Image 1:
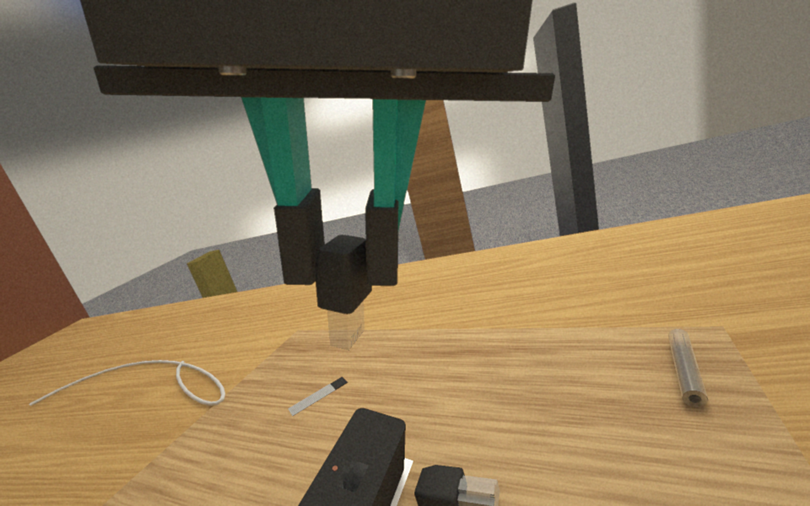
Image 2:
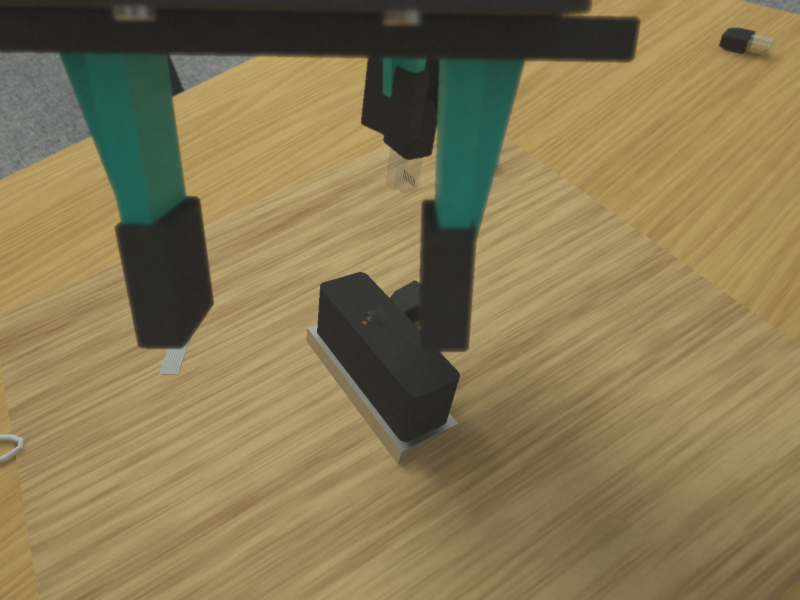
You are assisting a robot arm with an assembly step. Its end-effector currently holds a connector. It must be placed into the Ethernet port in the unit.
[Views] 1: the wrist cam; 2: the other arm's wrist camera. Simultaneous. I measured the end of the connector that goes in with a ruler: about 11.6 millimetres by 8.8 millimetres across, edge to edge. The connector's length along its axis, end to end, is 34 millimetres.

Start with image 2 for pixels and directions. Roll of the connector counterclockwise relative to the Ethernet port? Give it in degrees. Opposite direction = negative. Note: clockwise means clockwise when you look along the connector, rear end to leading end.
0.0
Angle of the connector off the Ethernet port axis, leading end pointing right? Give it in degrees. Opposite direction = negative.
0.0
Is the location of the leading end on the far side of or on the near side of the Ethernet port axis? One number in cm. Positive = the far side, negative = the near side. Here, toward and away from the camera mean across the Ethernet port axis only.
+0.03
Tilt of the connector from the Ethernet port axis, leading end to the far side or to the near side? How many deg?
0.0 deg
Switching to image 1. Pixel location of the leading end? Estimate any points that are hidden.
(347, 338)
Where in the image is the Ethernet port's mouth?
(354, 475)
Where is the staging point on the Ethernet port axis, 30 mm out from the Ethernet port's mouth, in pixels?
(351, 420)
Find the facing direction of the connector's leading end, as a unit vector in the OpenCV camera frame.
[-0.02, 0.91, 0.40]
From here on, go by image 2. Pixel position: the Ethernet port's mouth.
(380, 317)
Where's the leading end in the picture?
(401, 185)
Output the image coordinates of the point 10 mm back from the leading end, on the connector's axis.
(405, 161)
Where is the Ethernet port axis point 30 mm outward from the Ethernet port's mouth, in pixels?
(388, 264)
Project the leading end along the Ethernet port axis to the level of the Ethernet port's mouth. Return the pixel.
(380, 317)
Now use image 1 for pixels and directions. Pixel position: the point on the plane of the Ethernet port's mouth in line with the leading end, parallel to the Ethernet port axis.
(354, 475)
